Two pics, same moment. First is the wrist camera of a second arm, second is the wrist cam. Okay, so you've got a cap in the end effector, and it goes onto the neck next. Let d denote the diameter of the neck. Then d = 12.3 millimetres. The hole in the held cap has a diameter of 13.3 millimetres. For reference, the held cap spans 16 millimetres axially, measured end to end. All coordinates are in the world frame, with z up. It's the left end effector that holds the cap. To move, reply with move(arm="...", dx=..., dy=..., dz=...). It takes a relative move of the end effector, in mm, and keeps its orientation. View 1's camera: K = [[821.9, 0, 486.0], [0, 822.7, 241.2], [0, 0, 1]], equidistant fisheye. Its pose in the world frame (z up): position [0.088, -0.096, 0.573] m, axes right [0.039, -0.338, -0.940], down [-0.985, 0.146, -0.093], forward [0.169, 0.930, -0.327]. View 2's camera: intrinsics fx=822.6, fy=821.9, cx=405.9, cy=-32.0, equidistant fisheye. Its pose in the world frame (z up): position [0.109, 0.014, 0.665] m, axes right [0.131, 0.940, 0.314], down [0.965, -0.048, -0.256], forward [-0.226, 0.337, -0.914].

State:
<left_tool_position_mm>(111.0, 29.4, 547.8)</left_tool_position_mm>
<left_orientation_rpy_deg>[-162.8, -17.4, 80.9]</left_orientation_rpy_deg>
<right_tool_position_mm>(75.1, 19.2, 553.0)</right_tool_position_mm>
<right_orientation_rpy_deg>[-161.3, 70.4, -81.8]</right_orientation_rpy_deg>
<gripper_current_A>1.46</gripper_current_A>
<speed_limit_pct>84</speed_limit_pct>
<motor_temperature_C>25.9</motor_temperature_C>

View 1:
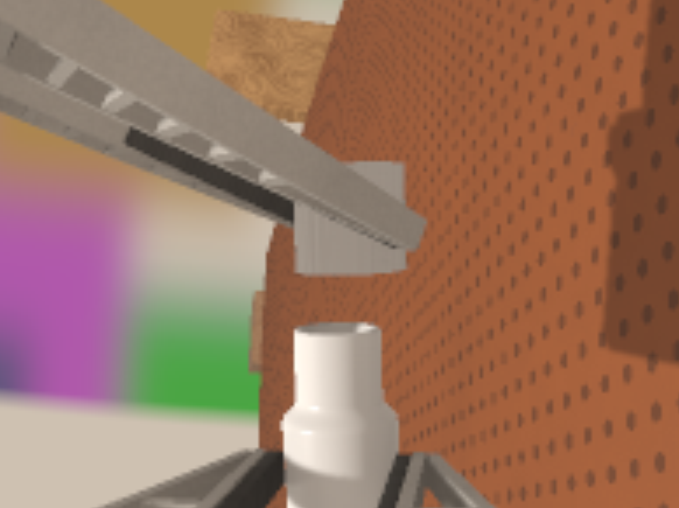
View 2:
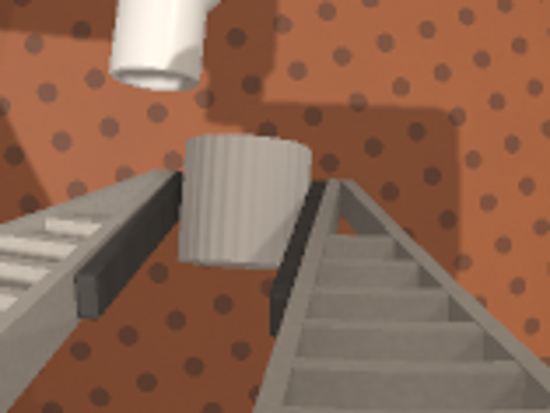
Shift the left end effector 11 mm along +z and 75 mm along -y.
move(arm="left", dx=0.0, dy=-75.0, dz=11.0)
